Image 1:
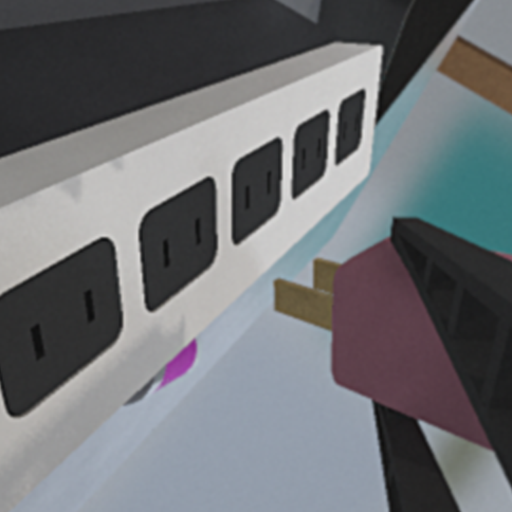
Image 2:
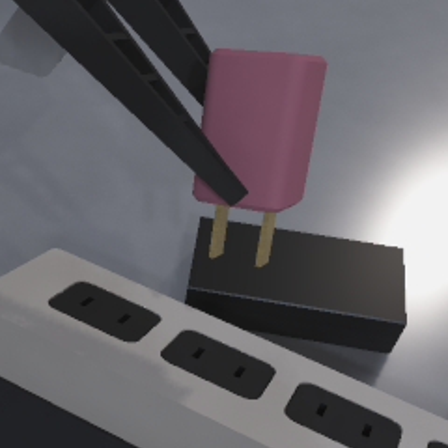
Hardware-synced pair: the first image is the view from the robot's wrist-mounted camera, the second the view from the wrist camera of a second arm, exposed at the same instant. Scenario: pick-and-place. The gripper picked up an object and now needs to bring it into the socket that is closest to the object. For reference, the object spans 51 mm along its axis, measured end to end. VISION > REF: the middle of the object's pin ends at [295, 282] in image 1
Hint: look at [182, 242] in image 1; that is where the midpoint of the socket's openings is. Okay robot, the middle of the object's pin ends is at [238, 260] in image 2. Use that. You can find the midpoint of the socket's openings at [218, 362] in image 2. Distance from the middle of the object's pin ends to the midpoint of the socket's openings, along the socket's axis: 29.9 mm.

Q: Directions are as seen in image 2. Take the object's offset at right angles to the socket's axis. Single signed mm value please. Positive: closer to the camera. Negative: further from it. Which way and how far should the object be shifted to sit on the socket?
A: 1
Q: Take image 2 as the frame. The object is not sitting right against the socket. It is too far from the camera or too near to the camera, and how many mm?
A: Too far from the camera, by 1 mm.
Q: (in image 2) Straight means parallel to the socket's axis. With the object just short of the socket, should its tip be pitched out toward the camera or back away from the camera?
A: Back away from the camera
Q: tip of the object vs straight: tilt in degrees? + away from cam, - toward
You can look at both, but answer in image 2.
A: -7.4°
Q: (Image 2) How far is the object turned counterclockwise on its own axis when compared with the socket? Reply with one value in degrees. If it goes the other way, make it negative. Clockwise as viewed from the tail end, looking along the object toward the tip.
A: -3.5
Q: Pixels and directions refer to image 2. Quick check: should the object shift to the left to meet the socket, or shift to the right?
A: It should shift to the right.
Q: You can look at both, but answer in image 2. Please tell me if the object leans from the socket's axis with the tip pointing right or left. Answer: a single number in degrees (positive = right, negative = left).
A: 11.4
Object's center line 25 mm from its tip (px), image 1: [414, 320]
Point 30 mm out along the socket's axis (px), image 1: [305, 274]
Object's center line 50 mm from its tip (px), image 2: [269, 55]
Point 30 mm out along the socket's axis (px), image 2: [255, 268]
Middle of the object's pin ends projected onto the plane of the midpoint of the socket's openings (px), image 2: [203, 354]
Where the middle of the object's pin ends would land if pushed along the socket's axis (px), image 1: [169, 249]
